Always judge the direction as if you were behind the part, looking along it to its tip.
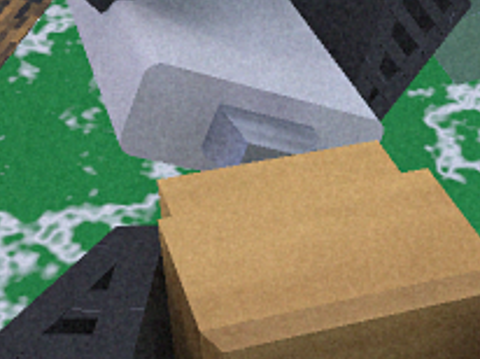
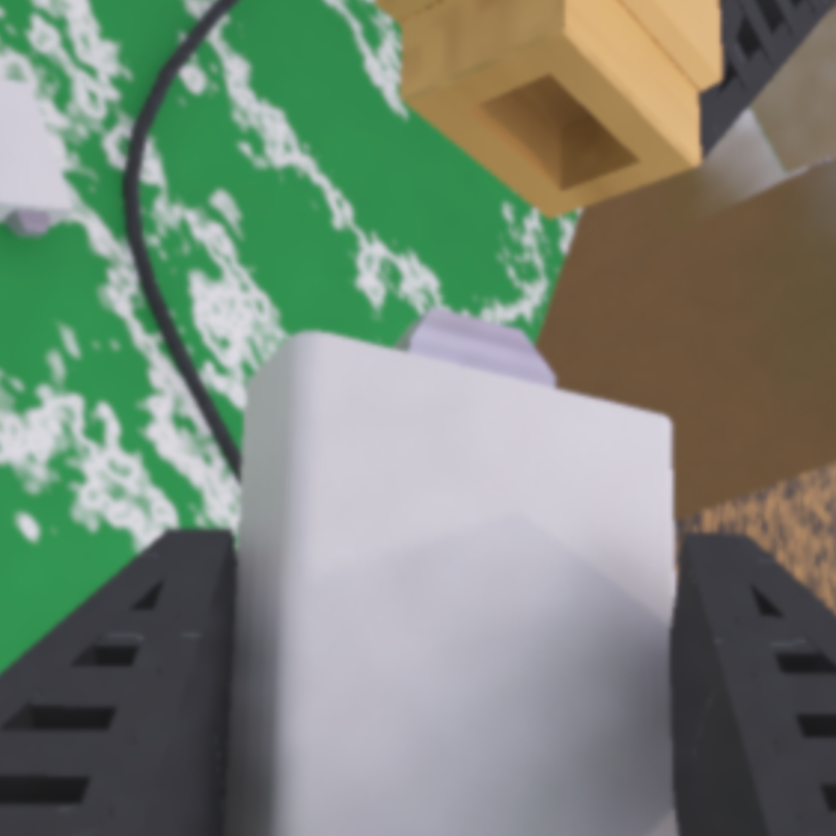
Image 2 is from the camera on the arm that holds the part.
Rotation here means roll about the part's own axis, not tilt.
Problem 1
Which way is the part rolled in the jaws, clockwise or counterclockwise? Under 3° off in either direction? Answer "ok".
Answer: Clockwise
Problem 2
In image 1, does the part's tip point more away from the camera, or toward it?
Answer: Toward
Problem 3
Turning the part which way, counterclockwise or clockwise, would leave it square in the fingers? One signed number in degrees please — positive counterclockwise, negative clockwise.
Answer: 28
